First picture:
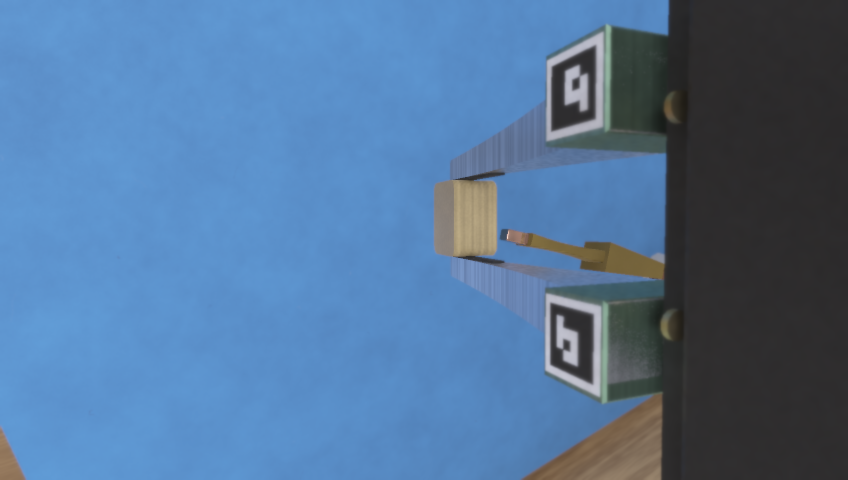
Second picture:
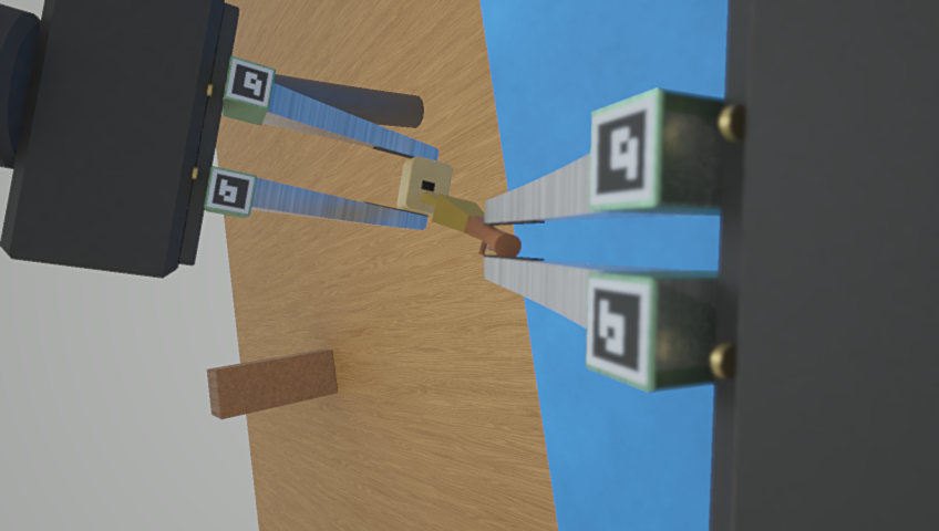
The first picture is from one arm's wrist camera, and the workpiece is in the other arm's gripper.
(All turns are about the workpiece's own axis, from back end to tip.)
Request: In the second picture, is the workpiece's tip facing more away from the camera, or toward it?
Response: away
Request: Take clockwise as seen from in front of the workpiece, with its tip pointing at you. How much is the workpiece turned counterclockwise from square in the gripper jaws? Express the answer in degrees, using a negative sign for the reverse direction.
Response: 11
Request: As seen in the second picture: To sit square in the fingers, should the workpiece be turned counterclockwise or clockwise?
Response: counterclockwise
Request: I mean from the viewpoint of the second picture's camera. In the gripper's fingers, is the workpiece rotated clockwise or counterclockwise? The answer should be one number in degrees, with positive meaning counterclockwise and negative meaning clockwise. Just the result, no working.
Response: -11
